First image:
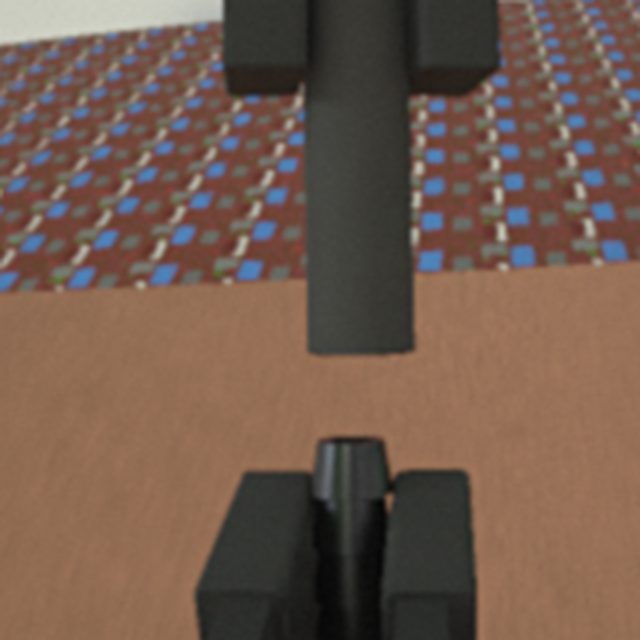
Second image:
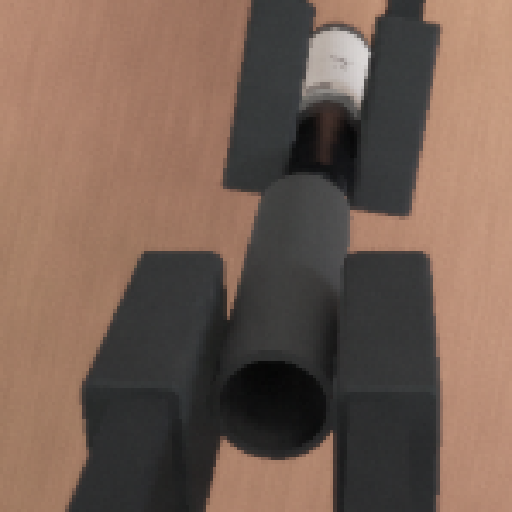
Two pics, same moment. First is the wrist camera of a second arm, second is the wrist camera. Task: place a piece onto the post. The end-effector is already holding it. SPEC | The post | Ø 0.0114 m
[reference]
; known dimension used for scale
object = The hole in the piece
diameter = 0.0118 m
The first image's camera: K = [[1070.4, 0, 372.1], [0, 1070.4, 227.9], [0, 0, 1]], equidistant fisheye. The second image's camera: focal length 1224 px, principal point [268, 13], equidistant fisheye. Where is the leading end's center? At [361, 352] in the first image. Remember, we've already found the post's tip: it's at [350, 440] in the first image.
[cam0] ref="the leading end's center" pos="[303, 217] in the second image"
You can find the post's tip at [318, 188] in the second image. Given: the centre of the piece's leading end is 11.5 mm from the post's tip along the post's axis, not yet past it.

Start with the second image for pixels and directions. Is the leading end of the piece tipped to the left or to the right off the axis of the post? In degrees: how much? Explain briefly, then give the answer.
Leading end at [303, 217]
50 mm back along its center line: [276, 387]
If it were straight, that would be at [276, 387]
The difference has a component of 0.0 px to the left
At about 8.97 px/mm, that's 0.0 / 8.97 = 0.0 mm
Its rear end leans asin(0.0 / 50) = 0° that way
=> 0°
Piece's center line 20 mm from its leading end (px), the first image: [358, 199]
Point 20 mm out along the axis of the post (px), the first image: [347, 287]
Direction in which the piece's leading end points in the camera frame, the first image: [0.02, 1.00, -0.05]
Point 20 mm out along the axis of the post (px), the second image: [311, 239]
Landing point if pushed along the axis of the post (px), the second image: [308, 189]
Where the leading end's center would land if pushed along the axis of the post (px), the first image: [363, 439]
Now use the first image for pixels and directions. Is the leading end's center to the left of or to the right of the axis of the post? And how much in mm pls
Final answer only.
1.6 mm right
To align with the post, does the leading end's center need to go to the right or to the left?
Left
